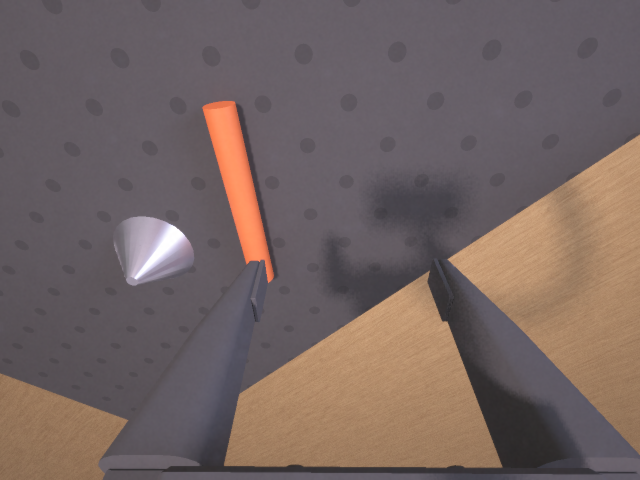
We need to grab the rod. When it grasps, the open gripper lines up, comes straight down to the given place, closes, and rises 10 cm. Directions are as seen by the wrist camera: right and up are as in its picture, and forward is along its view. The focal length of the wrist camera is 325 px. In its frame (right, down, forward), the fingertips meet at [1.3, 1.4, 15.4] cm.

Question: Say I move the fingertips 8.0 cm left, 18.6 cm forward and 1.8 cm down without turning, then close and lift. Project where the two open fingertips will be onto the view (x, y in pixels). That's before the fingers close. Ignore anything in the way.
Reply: [218, 271] and [292, 270]

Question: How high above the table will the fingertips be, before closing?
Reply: 1.1 cm

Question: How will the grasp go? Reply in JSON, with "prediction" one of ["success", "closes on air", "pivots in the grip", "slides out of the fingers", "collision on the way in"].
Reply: {"prediction": "success"}

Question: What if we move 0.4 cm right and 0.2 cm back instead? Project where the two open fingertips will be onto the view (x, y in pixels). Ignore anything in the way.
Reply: [274, 271] and [439, 270]

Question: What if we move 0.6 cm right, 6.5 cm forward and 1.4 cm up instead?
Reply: [290, 241] and [405, 240]
